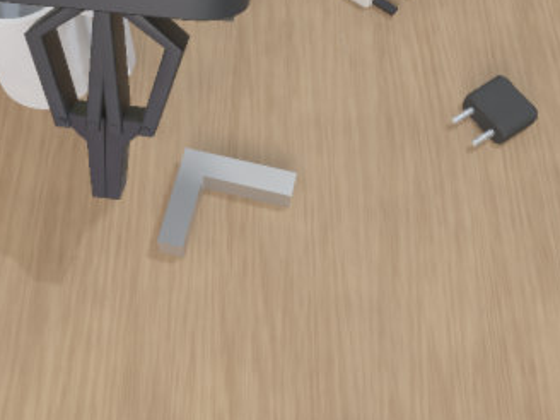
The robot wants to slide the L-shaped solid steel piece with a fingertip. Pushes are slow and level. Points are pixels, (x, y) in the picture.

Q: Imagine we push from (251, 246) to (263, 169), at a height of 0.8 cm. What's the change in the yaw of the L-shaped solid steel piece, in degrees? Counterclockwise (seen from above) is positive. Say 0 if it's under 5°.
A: 36

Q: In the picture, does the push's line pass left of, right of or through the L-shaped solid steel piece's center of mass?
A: Right of it

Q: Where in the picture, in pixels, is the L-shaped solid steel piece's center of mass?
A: (215, 191)

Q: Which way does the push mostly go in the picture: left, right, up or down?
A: up
